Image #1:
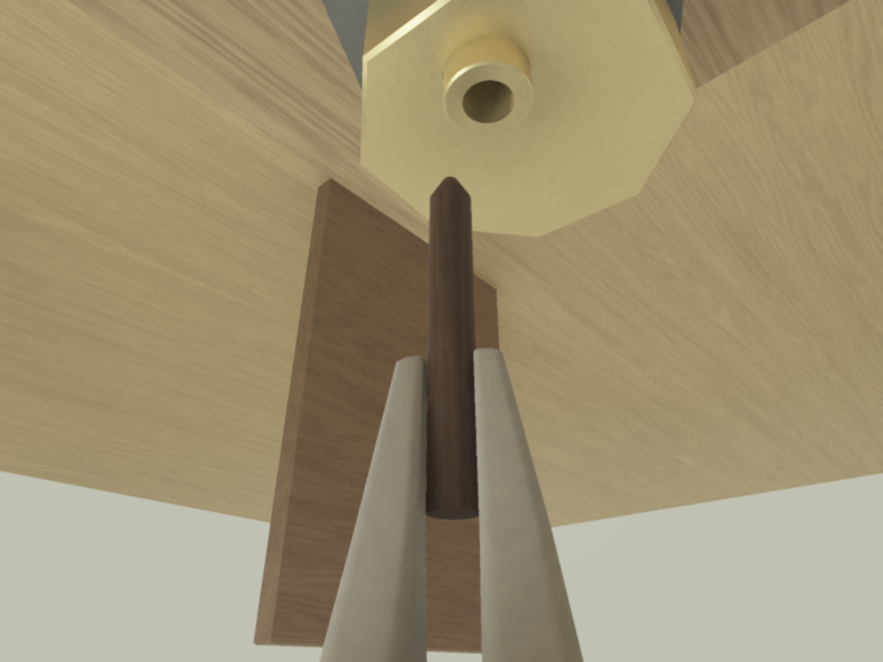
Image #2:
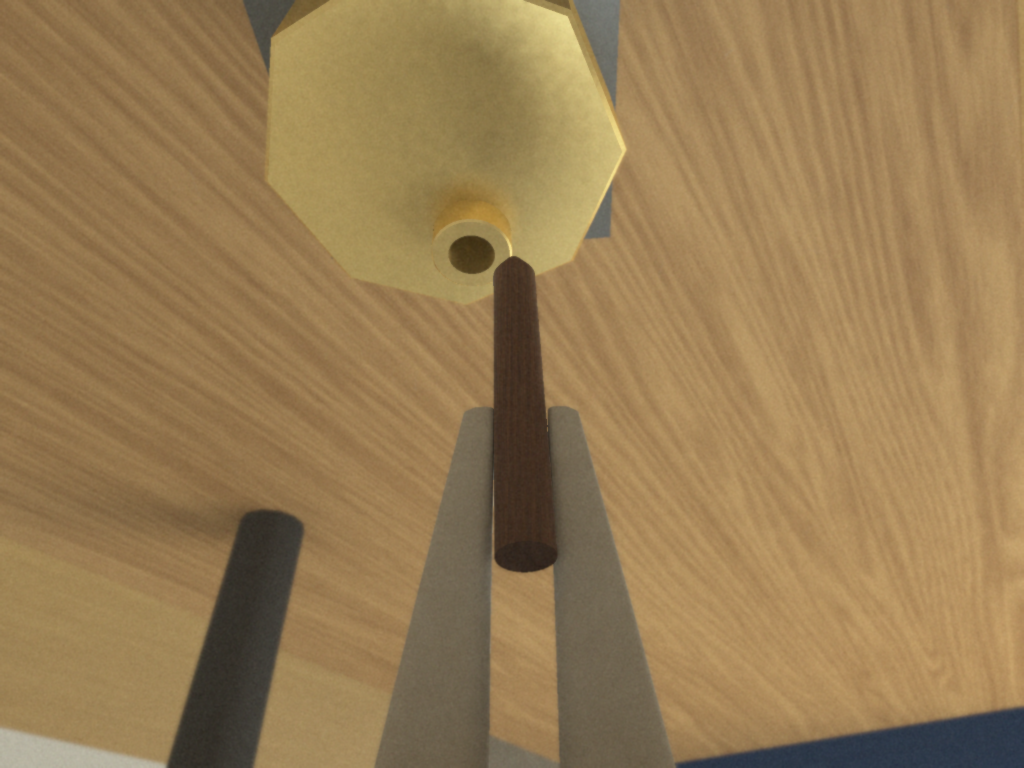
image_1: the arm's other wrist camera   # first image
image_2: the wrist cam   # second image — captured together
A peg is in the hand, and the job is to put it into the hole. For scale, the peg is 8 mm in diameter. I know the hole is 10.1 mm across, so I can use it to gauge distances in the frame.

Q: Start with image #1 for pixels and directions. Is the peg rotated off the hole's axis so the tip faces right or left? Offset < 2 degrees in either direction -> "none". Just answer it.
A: none
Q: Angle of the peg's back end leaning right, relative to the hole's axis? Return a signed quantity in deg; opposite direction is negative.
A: 0.2
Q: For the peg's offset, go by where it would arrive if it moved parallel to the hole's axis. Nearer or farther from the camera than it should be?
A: farther
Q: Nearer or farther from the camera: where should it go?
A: nearer
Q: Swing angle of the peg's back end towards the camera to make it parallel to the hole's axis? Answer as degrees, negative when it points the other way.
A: 1.1
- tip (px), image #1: (450, 181)
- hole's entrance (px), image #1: (488, 102)
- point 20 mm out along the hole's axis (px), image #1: (492, 179)
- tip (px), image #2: (513, 262)
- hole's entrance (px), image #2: (471, 255)
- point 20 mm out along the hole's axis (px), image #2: (469, 316)
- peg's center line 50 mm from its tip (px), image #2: (522, 471)
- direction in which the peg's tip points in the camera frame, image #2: [-0.02, -0.72, 0.70]
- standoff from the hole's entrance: 12 mm
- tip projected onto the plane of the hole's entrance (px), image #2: (512, 226)
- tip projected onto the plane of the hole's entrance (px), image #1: (449, 136)
